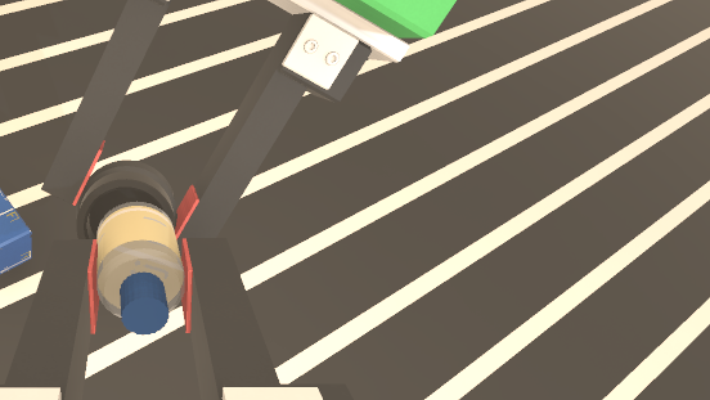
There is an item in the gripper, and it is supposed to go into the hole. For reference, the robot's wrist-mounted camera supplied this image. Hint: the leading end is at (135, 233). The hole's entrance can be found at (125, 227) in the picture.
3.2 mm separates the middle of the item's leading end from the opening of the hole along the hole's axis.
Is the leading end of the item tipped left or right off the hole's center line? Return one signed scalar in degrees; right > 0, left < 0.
-4
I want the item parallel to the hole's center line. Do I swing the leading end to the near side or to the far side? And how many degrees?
10° to the far side
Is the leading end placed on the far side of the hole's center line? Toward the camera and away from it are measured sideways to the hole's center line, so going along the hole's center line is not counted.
yes
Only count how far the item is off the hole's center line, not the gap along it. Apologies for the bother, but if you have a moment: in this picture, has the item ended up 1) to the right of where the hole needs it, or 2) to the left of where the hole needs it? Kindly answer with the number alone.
1
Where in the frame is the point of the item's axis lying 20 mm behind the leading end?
(139, 265)
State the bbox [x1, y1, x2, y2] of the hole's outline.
[86, 190, 164, 263]
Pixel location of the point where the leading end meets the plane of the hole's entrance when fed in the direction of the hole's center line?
(135, 230)
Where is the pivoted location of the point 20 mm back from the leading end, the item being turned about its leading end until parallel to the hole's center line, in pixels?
(134, 255)
